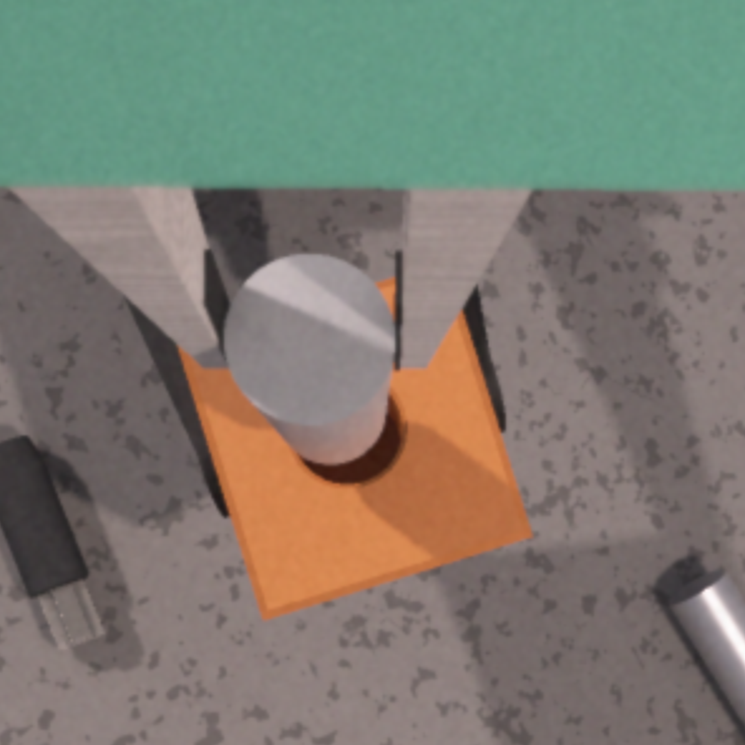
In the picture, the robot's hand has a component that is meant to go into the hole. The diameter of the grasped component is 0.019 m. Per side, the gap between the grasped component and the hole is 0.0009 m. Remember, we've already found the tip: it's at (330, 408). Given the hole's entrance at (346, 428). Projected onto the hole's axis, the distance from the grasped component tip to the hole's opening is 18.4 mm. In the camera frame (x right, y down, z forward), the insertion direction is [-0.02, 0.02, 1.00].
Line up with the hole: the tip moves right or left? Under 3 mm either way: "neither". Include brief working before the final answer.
Tip at (330, 408), hole at (346, 428)
Gap along the axis ≈ 18.4 mm
Pushed straight in, it lands at (334, 421)
Its miss has a component of 12.1 px left
Scale that way ≈ 5.4 px/mm
Offset = 12.1 / 5.4 = 2.2 mm
So: neither
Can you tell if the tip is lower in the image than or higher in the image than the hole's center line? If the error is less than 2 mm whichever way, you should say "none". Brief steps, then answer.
Tip at (330, 408), hole at (346, 428)
Gap along the axis ≈ 18.4 mm
Pushed straight in, it lands at (334, 421)
Its miss has a component of 6.6 px up in the image
Scale that way ≈ 5.39 px/mm
Offset = 6.6 / 5.39 = 1.2 mm
So: none
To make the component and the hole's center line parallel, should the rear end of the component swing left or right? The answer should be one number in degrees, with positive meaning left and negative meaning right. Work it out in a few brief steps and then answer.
Tip at (330, 408)
50 mm back along its center line: (318, 368)
If it were straight, that would be at (313, 358)
The difference has a component of 4.9 px right
At about 7.7 px/mm, that's 4.9 / 7.7 = 0.6 mm
Its rear end leans asin(0.6 / 50) = 1° that way, so its tip points left
So: +1
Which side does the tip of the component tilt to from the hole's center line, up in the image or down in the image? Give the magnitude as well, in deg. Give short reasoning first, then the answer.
Tip at (330, 408)
50 mm back along its center line: (318, 368)
If it were straight, that would be at (313, 358)
The difference has a component of 10.5 px down in the image
At about 7.67 px/mm, that's 10.5 / 7.67 = 1.4 mm
Its rear end leans asin(1.4 / 50) = 2° that way, so its tip points up in the image
So: up, 2°
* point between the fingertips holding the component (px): (315, 348)
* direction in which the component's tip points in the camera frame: [-0.04, -0.01, 1.00]
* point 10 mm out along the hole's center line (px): (345, 421)
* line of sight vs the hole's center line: 7°
